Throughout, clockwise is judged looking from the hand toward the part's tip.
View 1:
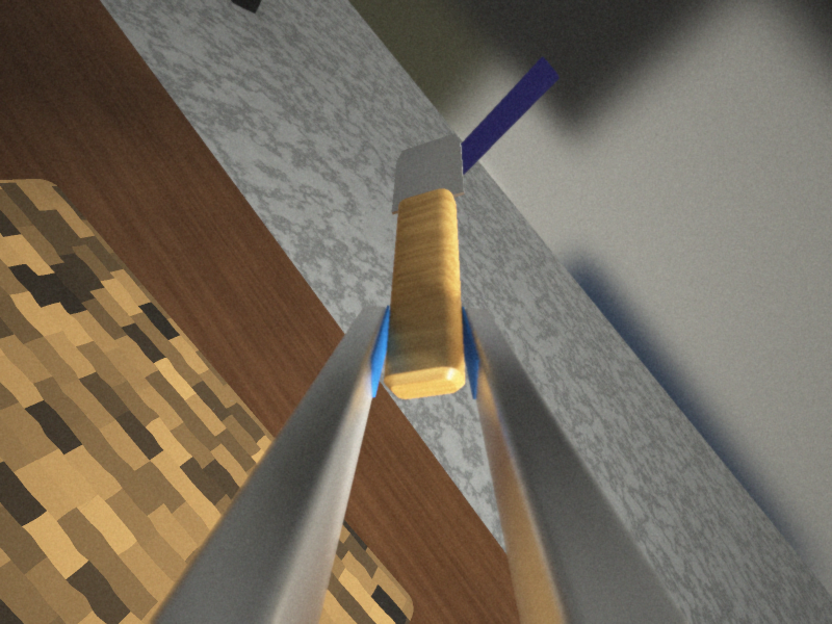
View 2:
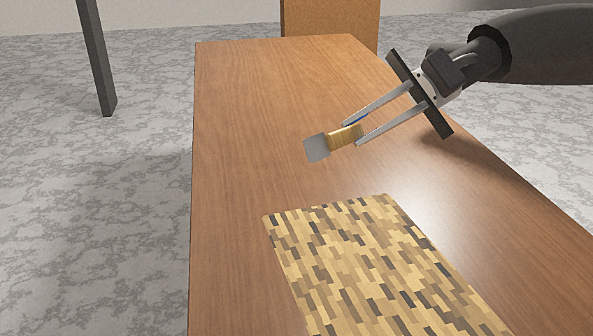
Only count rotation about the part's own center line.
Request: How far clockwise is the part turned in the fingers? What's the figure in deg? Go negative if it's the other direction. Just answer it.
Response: -20

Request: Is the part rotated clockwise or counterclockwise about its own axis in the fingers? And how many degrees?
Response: 20° counterclockwise
